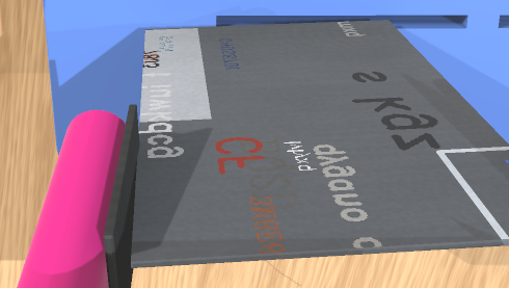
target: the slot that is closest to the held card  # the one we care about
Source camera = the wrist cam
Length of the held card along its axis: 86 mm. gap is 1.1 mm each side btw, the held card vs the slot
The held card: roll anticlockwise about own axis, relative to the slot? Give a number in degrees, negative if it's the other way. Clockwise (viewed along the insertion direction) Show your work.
Across its tip, its midline runs from (151, 30) to (381, 21)
Matched to the slot, that would run from (151, 29) to (381, 22)
So it's rolled about 0°
Final answer: 0
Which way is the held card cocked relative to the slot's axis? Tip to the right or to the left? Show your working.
Tip at (268, 26)
50 mm back along its center line: (309, 120)
If it were straight, that would be at (280, 130)
The difference has a component of 31.0 px to the right
At about 6.28 px/mm, that's 31.0 / 6.28 = 4.9 mm
Its back end leans asin(4.9 / 50) = 6° that way, so its tip points to the left
Final answer: Left
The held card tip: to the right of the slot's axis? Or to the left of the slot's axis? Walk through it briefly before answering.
Tip at (268, 26), slot at (341, 21)
Gap along the axis ≈ 2.7 mm
Pushed straight in, it lands at (267, 22)
Its miss has a component of 71.5 px to the left
Scale that way ≈ 4.48 px/mm
Offset = 71.5 / 4.48 = 16.0 mm
Final answer: Left
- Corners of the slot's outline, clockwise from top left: (215, 15), (468, 15), (466, 28), (216, 28)
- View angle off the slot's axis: 21°
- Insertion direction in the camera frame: [0.01, -0.35, 0.94]
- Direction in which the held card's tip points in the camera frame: [-0.08, -0.31, 0.95]
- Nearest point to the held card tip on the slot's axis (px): (342, 25)
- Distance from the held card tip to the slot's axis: 16.5 mm
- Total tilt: 6°
